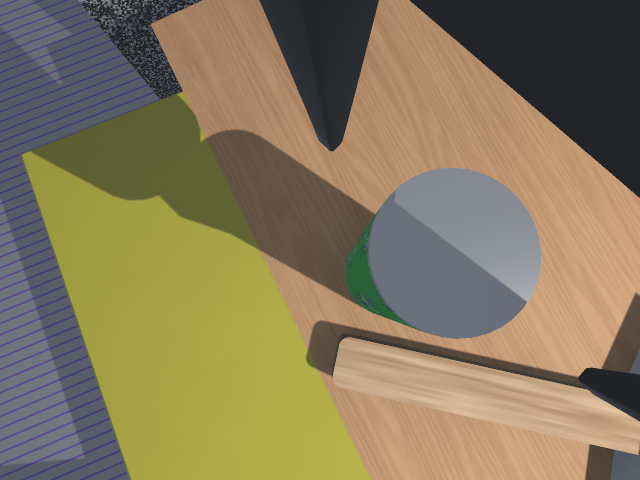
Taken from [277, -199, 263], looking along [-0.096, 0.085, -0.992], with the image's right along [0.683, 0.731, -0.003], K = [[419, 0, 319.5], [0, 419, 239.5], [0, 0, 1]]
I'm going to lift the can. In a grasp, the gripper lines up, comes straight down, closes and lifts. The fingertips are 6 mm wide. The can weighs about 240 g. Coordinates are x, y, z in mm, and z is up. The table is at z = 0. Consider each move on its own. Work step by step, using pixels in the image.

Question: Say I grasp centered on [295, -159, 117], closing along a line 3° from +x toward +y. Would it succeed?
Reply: Open fingertips: [325, 149] and [561, 366]
Their height above the table: 117 mm
Way in: clear.
The fingers overlap it by 17 mm from their tips.
Width at the pads: 52 mm
Once gripped, the pads press on it head-on.
Weight: about 240 g
Center of mass: [409, 265], 1 mm horizontally from the middle of where it's gripped
The pads can hold that.
Answer: Yes

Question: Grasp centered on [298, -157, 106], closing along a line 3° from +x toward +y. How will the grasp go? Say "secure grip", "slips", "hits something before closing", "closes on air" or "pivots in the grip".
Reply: Open fingertips: [335, 161] and [554, 364]
Their height above the table: 106 mm
Way in: clear.
The fingers overlap it by 28 mm from their tips.
Width at the pads: 53 mm
Once gripped, the pads press on it head-on.
Weight: about 240 g
Center of mass: [409, 265], 2 mm horizontally from the middle of where it's gripped
The pads can hold that.
Answer: secure grip

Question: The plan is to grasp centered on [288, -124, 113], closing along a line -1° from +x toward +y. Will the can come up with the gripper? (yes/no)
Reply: Open fingertips: [386, 71] and [600, 286]
Their height above the table: 113 mm
Way in: clear.
Between the pads: nothing. They close 6 mm to the side of it.
Answer: no

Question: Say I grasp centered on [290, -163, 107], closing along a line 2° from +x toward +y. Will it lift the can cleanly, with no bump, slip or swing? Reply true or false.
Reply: Open fingertips: [313, 152] and [528, 361]
Their height above the table: 107 mm
Way in: clear.
The fingers overlap it by 27 mm from their tips.
Width at the pads: 53 mm
Once gripped, the pads press on it head-on.
Weight: about 240 g
Center of mass: [409, 265], 3 mm horizontally from the middle of where it's gripped
The pads can hold that.
Answer: true
